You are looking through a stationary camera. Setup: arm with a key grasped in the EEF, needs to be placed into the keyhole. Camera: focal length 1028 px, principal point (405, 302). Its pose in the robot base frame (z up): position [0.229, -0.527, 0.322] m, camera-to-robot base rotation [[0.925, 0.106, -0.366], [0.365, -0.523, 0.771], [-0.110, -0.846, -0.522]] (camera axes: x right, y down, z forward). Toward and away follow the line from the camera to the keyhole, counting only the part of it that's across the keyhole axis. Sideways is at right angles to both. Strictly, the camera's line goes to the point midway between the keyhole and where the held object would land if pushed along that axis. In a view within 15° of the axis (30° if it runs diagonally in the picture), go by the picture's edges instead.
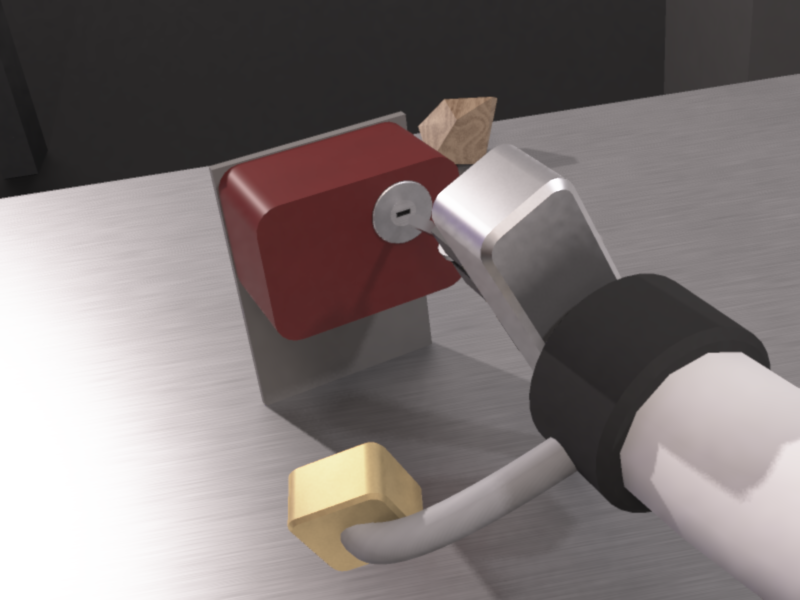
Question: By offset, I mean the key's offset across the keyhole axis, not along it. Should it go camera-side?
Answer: Yes.
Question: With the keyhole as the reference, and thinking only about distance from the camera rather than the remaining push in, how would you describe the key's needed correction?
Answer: Closer to the camera
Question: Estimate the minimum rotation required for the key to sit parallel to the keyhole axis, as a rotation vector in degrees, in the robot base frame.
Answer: [4, 5, -6]
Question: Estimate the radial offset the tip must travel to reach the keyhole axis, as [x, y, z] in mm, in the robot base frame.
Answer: [-0.8, -0.9, 1.0]
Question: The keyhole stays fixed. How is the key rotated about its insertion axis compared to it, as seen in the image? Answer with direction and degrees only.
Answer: counterclockwise 25 degrees
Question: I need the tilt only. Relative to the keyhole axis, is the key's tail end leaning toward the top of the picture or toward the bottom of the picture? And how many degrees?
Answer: 9° up
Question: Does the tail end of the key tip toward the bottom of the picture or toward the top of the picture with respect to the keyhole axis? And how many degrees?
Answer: 9° up
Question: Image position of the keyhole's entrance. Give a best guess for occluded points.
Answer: (403, 213)
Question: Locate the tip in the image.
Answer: (411, 218)
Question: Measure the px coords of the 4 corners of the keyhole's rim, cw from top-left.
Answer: (396, 212), (410, 208), (410, 213), (396, 217)
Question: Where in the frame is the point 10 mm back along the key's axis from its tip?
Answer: (422, 223)
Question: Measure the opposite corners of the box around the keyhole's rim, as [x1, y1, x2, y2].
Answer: [396, 208, 410, 217]
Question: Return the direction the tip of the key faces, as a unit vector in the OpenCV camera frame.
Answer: [-0.51, -0.30, 0.81]
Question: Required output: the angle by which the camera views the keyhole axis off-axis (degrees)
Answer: 35
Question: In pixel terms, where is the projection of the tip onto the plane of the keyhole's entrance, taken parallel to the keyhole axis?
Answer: (406, 214)
